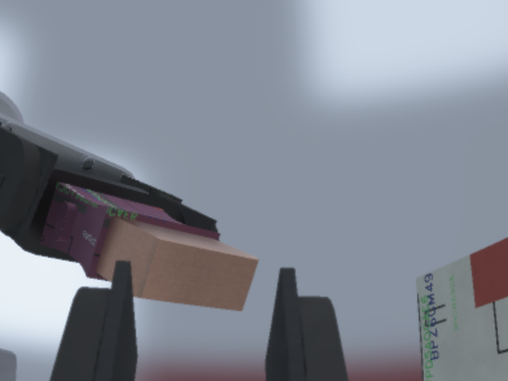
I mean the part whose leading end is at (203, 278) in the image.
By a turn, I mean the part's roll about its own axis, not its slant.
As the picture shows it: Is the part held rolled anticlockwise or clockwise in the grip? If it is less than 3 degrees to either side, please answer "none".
anticlockwise
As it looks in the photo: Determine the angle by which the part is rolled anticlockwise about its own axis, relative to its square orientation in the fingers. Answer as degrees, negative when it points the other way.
6
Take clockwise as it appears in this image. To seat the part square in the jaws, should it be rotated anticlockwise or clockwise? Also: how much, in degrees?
clockwise, 6 degrees
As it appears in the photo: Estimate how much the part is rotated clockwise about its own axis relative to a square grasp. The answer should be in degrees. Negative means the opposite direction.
-6
